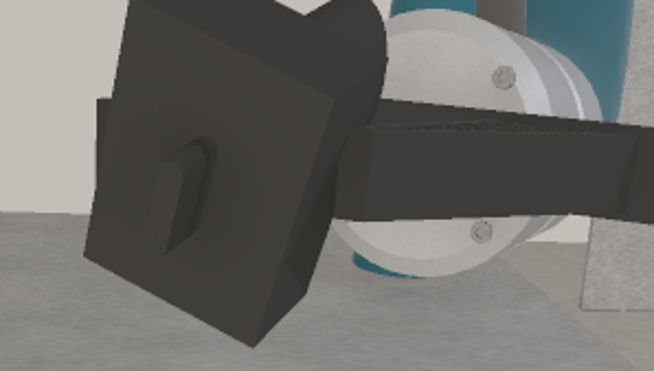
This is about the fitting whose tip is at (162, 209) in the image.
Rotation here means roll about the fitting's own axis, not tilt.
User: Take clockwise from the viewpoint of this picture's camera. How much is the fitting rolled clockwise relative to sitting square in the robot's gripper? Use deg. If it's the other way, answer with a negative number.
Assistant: 19

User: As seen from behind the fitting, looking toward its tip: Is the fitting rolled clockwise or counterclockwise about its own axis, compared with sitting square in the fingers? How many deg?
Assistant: Counterclockwise, 19°

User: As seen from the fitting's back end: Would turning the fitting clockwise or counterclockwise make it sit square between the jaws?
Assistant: Clockwise
